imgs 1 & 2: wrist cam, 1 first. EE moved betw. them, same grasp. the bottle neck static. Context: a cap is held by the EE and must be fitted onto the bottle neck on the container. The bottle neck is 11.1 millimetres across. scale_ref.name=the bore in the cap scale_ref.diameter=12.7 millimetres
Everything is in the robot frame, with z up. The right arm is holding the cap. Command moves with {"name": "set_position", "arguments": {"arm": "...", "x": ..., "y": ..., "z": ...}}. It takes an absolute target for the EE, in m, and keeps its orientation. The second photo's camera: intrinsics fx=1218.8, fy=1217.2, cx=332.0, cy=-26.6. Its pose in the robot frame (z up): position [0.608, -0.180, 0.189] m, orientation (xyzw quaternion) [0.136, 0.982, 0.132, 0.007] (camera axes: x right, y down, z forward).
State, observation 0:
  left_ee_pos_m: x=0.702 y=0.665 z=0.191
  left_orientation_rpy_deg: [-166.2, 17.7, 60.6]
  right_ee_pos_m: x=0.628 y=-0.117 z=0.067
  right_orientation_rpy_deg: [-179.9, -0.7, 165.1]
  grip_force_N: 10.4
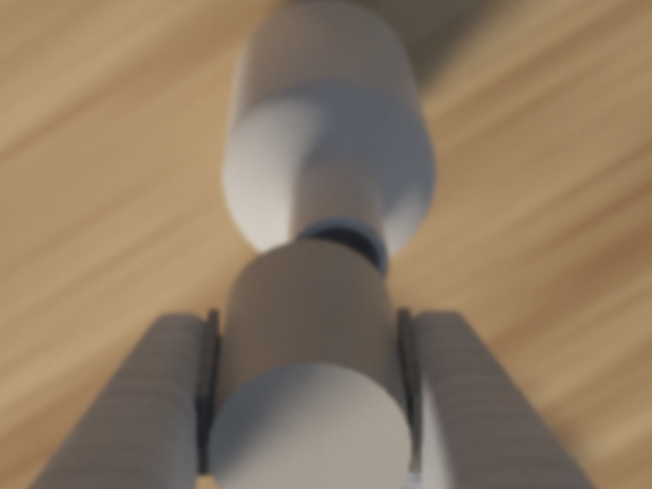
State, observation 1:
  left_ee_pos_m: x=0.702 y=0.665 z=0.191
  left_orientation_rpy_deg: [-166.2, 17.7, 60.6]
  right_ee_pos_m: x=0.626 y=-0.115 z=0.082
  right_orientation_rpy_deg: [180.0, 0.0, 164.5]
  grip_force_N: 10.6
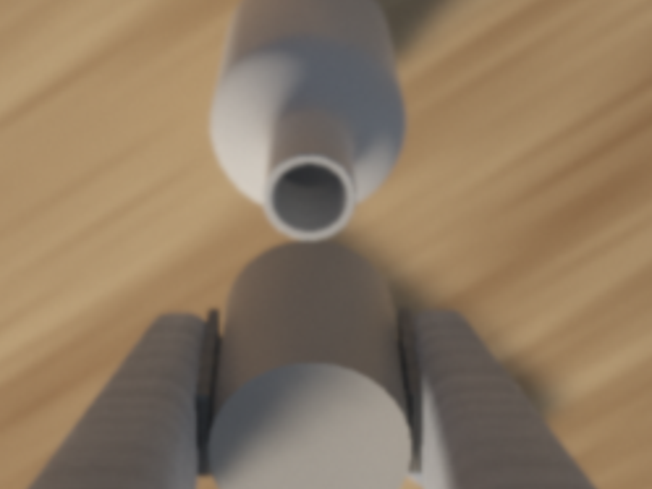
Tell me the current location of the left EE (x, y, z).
x=0.702 y=0.665 z=0.191
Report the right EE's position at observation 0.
x=0.628 y=-0.117 z=0.067
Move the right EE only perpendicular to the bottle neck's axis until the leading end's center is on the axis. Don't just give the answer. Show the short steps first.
Now at x=0.626 y=-0.115 z=0.082
Move by x=-0.001 y=-0.004 z=0.000
x: 0.626 - 0.001 = 0.625
y: -0.115 - 0.004 = -0.119
z: 0.082 + 0.000 = 0.082
So: {"name": "set_position", "arguments": {"arm": "right", "x": 0.625, "y": -0.119, "z": 0.082}}
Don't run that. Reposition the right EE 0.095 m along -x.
{"name": "set_position", "arguments": {"arm": "right", "x": 0.531, "y": -0.115, "z": 0.082}}
